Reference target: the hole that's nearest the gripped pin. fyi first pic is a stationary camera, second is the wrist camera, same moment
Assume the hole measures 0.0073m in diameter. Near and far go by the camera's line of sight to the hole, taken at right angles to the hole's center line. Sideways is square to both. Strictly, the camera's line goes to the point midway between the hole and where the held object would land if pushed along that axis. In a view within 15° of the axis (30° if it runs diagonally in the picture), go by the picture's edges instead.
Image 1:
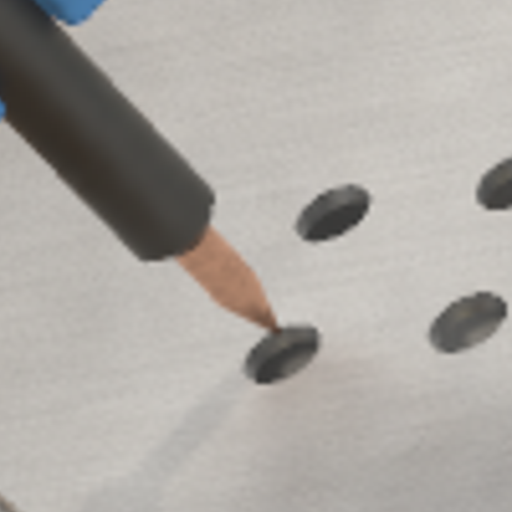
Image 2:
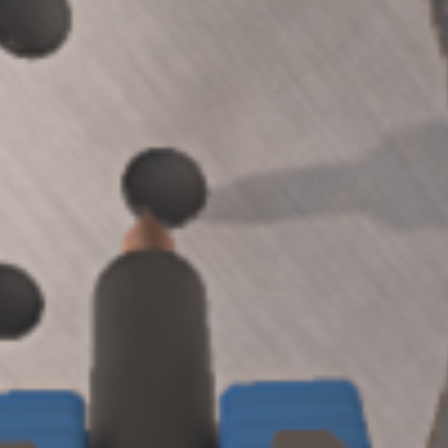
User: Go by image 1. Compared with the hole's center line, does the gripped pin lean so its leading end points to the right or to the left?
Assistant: Right

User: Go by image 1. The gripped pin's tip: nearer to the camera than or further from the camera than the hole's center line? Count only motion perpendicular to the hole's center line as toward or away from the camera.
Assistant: Further

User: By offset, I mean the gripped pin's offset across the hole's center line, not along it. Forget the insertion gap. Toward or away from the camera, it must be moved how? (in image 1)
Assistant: Toward the camera

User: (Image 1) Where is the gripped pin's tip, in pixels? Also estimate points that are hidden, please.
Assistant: (279, 333)

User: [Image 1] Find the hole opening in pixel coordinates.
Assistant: (282, 353)

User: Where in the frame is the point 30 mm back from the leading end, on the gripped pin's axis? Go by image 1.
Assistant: (73, 116)

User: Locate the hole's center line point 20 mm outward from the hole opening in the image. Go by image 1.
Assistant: (187, 183)

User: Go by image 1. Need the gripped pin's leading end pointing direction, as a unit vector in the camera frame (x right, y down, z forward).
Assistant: [0.53, 0.70, 0.48]

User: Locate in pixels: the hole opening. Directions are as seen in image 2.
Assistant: (164, 188)

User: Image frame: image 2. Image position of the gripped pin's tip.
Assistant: (146, 215)

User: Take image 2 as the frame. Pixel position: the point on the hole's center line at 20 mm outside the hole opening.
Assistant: (116, 276)

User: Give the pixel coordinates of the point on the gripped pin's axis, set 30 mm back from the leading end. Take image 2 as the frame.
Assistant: (152, 391)

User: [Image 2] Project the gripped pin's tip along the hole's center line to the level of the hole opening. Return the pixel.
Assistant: (147, 214)

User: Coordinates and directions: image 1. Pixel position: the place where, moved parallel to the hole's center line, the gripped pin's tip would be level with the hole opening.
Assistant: (280, 334)
